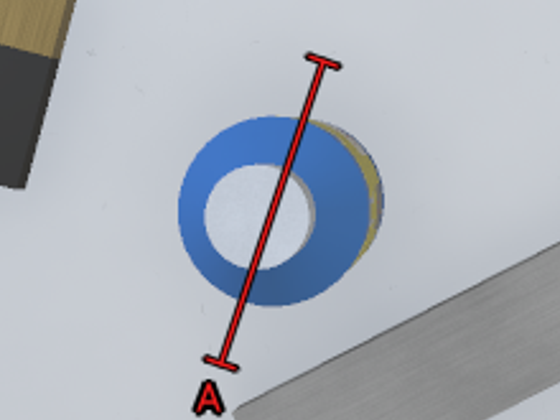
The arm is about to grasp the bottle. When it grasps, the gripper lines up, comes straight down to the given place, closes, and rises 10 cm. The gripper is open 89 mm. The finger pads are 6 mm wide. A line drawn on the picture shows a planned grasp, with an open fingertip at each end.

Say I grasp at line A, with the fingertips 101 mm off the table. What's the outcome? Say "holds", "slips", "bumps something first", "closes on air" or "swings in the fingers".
holds
